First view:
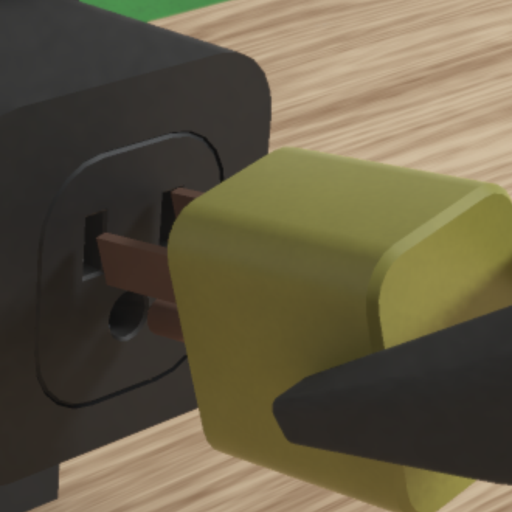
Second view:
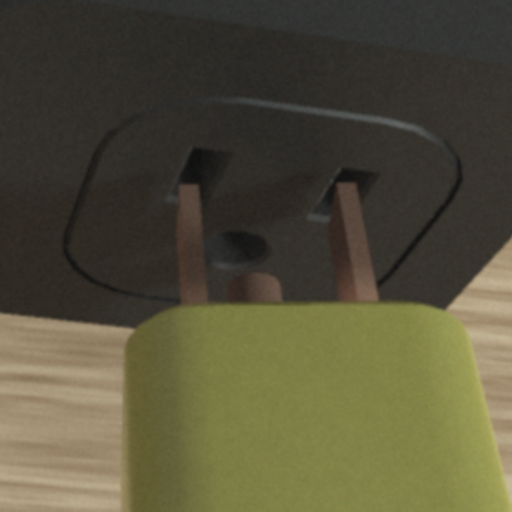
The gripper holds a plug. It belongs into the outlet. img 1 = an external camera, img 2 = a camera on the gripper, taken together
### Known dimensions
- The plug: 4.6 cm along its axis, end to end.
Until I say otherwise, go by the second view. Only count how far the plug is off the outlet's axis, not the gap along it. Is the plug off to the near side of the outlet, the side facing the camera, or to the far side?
near
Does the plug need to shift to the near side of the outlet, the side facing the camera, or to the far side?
far
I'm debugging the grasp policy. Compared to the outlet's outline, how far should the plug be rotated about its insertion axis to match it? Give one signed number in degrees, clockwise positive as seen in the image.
11.9°
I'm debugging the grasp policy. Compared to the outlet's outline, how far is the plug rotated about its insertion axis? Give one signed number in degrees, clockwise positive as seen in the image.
-11.9°
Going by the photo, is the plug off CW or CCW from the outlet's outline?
It's off 11.9° CCW.
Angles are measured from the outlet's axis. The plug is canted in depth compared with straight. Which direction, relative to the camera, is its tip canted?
Away from the camera
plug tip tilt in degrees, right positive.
-2.7
